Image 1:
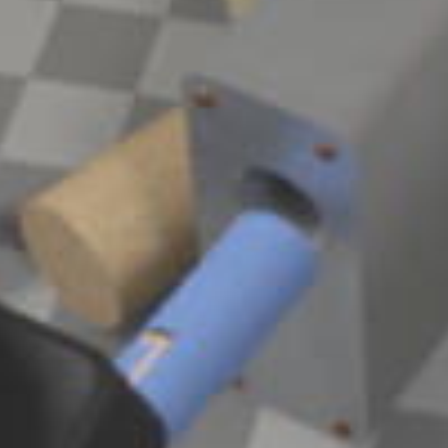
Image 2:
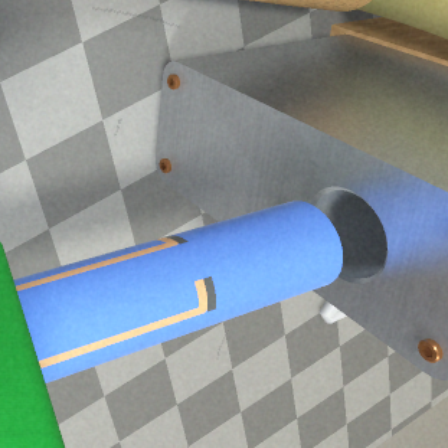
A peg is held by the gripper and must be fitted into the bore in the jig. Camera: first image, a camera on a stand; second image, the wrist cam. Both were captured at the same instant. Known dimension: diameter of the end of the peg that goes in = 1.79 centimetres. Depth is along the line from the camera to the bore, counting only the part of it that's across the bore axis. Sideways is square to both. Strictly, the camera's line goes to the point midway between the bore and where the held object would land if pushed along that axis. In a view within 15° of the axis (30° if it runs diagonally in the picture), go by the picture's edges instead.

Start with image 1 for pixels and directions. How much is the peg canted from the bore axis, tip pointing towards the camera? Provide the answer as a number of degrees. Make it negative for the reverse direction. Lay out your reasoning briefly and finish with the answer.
If it were straight, the peg would be seen about 58° from end-on
It's seen about 57° from end-on
Its tail end leans 58 - 57 = 1° nearer to the camera, so its tip points further from the camera
Answer: -1
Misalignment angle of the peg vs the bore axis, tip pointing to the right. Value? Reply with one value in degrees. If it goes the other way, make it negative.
1
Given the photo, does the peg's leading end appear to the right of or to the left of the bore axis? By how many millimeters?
right, 4.4 mm
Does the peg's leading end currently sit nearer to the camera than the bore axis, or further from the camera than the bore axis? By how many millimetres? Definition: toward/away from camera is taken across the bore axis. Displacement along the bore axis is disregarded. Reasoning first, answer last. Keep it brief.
Image 1: tip at (282, 242), bore at (278, 209)
Image 2: tip at (313, 240), bore at (344, 234)
Let g be the gap along the axis, d the offset away from image 1's camera, and s the offset to the right in image 1
s ≈ 4.4 mm
In image 1 it looks 4.3 mm out along the axis: 0.84 g + 0.54 d = 4.3
In image 2 it looks -0.6 mm across the axis (down is positive): -0.94 d + 0.35 s = -0.6
Solving: g = 3.7 mm, d = 2.3 mm
Answer: further, 2.3 mm
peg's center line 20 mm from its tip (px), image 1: (222, 314)
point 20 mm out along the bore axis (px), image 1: (218, 282)
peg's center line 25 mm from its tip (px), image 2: (219, 270)
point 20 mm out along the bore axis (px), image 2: (268, 257)
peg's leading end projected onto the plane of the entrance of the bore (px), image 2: (326, 237)
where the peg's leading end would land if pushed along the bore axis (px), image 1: (293, 229)
